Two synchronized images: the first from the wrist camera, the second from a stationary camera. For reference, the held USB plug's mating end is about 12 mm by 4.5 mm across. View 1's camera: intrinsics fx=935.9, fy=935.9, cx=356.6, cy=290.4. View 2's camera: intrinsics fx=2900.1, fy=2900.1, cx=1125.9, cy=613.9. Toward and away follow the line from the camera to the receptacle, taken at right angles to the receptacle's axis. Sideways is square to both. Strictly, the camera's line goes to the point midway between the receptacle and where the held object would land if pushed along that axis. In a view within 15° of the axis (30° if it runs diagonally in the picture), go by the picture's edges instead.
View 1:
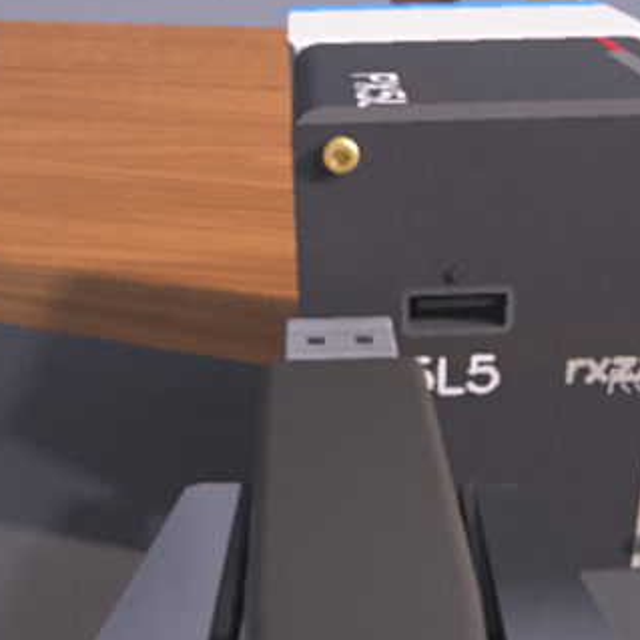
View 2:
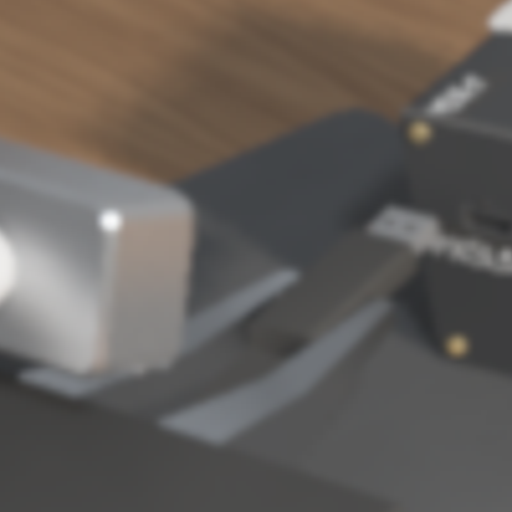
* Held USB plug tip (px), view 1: (338, 334)
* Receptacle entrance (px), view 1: (457, 311)
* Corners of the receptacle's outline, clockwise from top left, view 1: (408, 295), (507, 292), (505, 326), (407, 330)
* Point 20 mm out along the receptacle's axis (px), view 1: (487, 395)
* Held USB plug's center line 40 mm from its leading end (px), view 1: (358, 573)
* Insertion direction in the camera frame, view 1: [-0.06, -0.42, 0.90]
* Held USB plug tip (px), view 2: (414, 221)
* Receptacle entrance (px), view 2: (488, 223)
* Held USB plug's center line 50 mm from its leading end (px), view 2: (286, 339)
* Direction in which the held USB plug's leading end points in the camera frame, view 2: [0.37, -0.60, 0.71]
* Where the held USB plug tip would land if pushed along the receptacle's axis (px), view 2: (430, 207)
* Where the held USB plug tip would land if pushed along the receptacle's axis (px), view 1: (336, 310)
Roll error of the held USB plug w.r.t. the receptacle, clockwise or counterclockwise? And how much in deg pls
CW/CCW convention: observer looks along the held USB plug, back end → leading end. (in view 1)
Clockwise, 1°
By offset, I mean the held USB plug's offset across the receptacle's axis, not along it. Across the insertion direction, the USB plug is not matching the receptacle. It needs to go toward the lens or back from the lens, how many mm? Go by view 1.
Back from the lens, 4 mm.
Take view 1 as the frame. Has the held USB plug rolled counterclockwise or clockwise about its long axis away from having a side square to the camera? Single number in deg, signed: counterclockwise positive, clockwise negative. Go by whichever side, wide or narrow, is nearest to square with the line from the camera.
-4
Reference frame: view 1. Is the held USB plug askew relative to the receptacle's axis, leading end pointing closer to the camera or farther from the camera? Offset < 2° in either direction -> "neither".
neither
